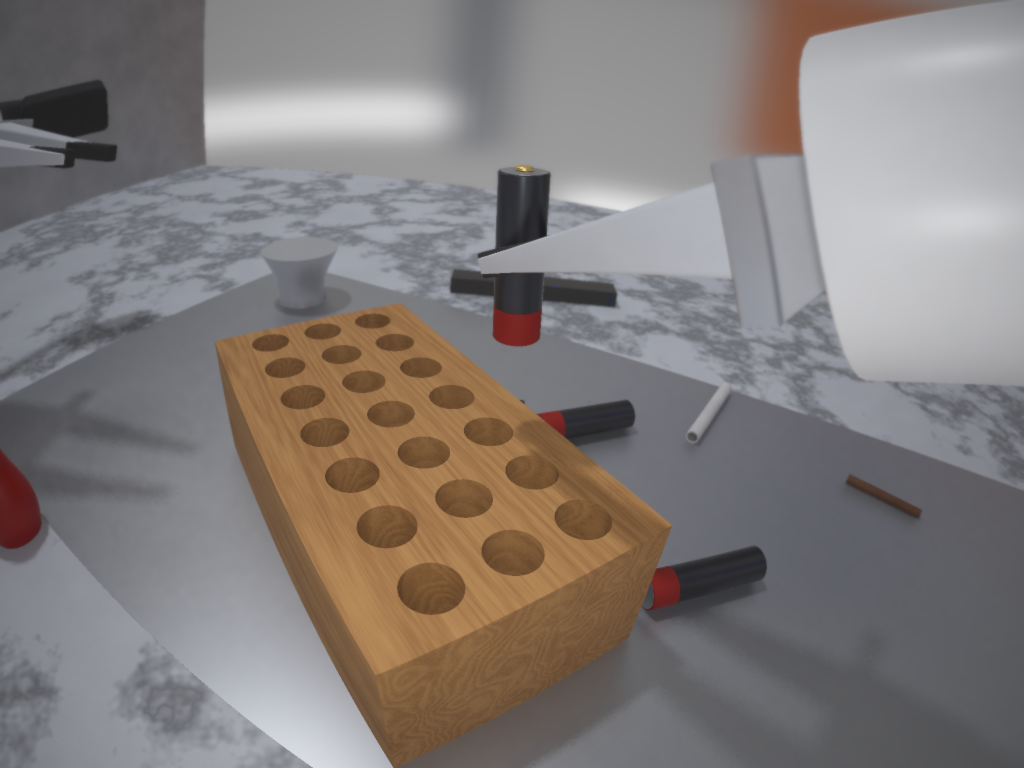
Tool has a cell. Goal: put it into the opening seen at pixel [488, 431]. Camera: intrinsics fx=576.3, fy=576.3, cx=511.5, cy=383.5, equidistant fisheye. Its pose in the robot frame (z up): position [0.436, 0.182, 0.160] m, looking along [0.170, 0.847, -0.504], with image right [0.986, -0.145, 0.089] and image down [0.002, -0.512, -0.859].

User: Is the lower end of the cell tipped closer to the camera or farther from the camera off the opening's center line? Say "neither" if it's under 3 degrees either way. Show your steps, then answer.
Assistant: If it were straight, the cell would be seen about 64° from end-on
It's seen about 64° from end-on
Its upper end leans 64 - 64 = 0°
Answer: neither
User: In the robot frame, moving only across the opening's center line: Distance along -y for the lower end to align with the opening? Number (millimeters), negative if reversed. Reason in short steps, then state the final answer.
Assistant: Move right ≈ -5.8 mm, along [0.98, -0.18, 0.00]
Move farther from the camera ≈ -6.9 mm, along [0.18, 0.98, 0.00]
y: -5.8 × -0.18 + -6.9 × 0.98 = -5.7 mm
Answer: 5.7
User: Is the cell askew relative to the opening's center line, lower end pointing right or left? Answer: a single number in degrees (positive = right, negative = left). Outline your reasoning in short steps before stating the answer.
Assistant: Lower end at (516, 336)
50 mm back along its center line: (524, 170)
If it were straight, that would be at (533, 171)
The difference has a component of 9.0 px left
At about 3.73 px/mm, that's 9.0 / 3.73 = 2.4 mm
Its upper end leans asin(2.4 / 50) = 3° that way, so its lower end points right
Answer: 3
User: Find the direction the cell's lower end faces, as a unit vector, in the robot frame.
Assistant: [0.05, 0.00, -1.00]
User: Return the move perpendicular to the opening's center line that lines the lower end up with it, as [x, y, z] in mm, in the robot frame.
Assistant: [-7.0, -5.8, 0.0]
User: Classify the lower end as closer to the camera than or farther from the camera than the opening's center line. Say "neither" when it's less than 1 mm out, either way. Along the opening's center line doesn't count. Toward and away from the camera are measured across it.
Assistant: farther
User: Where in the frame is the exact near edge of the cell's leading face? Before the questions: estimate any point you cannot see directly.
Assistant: (515, 347)
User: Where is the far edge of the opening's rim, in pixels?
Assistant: (490, 417)
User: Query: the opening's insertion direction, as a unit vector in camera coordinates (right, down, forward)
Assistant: [-0.09, 0.86, 0.50]
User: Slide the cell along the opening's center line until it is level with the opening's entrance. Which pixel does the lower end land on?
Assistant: (507, 420)
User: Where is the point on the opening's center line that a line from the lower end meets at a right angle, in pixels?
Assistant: (495, 344)
